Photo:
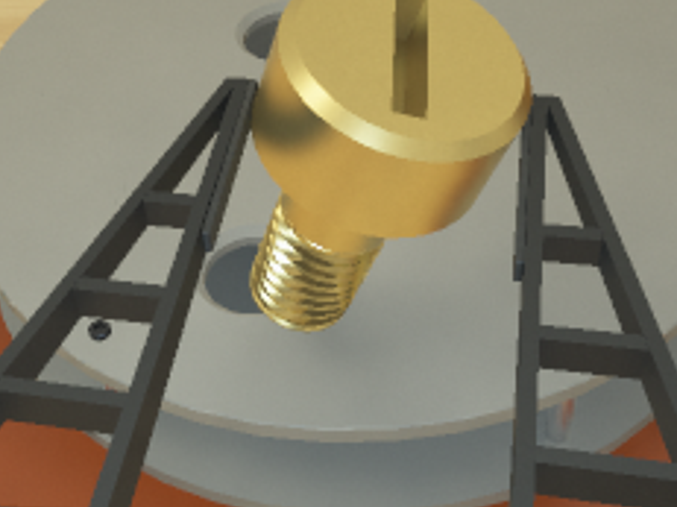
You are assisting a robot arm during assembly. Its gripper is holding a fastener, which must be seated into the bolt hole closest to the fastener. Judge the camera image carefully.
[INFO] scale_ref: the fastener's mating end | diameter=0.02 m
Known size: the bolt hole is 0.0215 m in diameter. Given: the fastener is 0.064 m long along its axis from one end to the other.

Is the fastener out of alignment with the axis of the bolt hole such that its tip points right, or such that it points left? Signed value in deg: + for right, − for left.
-17
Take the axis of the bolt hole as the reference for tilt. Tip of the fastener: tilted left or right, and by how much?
Left by 17°
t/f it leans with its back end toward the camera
true
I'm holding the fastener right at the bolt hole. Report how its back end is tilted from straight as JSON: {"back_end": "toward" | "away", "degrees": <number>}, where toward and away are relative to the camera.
{"back_end": "toward", "degrees": 8}
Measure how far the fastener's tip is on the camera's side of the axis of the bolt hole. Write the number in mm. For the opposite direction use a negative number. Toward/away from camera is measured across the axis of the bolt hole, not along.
19.1
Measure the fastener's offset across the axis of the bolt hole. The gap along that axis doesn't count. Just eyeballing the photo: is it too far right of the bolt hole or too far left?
It's too far right.
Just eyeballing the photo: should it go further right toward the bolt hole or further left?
It should go further left.
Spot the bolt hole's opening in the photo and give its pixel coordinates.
[253, 267]
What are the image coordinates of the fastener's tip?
[298, 289]
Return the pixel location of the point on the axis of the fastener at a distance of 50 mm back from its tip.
[380, 113]
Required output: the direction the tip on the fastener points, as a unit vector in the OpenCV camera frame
[-0.19, 0.58, 0.79]
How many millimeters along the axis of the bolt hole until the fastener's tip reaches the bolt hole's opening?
14.2 mm
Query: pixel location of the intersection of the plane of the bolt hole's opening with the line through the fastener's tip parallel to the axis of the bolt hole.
[303, 335]
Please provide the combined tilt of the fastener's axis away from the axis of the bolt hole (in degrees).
19°
